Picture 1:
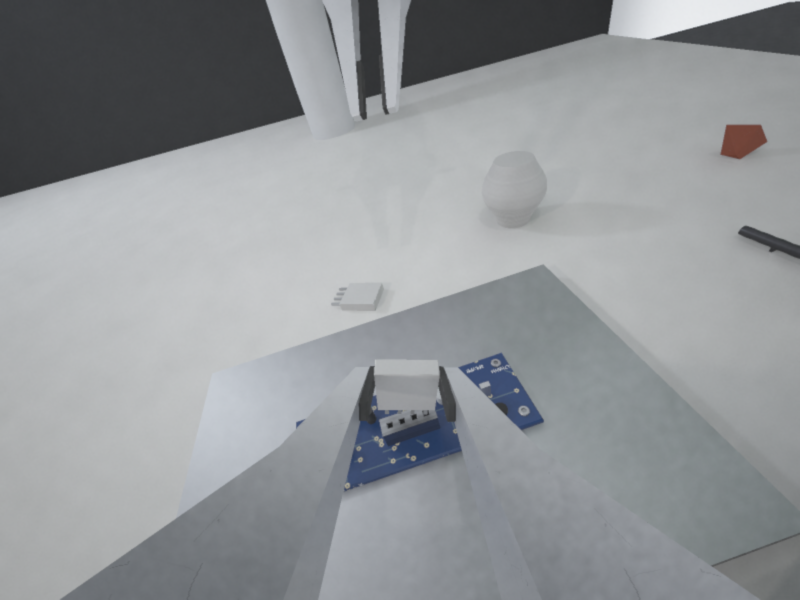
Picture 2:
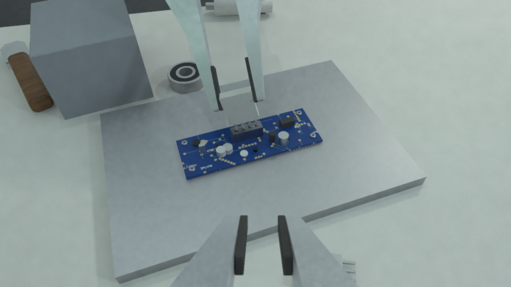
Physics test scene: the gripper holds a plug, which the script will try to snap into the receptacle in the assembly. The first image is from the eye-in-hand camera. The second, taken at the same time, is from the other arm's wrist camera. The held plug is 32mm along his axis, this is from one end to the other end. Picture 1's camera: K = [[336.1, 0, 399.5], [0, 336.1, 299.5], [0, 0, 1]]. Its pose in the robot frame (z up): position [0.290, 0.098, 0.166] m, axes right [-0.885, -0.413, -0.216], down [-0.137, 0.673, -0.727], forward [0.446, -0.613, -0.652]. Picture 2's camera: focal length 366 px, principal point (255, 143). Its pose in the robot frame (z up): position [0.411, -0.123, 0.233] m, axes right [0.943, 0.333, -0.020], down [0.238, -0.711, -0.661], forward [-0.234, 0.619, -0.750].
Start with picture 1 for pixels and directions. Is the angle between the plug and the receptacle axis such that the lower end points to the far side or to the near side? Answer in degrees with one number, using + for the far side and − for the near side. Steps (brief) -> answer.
Lower end at (406, 412)
30 mm back along its center line: (406, 371)
If it were straight, that would be at (388, 367)
The difference has a component of 8.9 px to the near side
At about 2.35 px/mm, that's 8.9 / 2.35 = 3.8 mm
Its top leans asin(3.8 / 30) = 7° that way, so its lower end points to the far side
Answer: 7
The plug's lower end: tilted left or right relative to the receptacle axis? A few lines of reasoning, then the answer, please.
Lower end at (406, 412)
30 mm back along its center line: (406, 371)
If it were straight, that would be at (388, 367)
The difference has a component of 15.7 px right
At about 2.96 px/mm, that's 15.7 / 2.96 = 5.3 mm
Its top leans asin(5.3 / 30) = 10° that way, so its lower end points left
Answer: Left
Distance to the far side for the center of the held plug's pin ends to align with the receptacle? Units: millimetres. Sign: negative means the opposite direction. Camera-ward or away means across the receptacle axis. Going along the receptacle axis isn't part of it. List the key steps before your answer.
Picture 1: lower end at (406, 412), receptacle at (407, 418)
Picture 2: lower end at (247, 127), receptacle at (246, 127)
Let g be the gap along the axis, d the offset away from picture 1's camera, and s the offset to the right in picture 1
s ≈ 0.3 mm
In picture 1 it looks 2.5 mm out along the axis: 0.51 g + 0.86 d = 2.5
In picture 2 it looks 0.1 mm out along the axis: 0.69 g - 0.67 d - 0.26 s = 0.1
Solving: g = 2.0 mm, d = 1.7 mm
Answer: -1.7
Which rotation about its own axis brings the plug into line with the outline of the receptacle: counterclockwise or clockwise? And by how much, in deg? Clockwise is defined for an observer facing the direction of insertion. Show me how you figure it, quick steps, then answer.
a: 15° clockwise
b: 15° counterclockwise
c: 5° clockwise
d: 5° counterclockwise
Across its lower end, its midline runs from (385, 412) to (427, 412)
Matched to the receptacle, that would run from (385, 417) to (426, 407)
So it's rolled about 15° clockwise
Answer: b
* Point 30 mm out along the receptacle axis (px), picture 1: (390, 375)
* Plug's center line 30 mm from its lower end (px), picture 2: (235, 95)
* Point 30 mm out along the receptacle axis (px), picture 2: (244, 96)
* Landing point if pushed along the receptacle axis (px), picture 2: (247, 129)
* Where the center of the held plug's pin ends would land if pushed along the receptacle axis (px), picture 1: (407, 414)
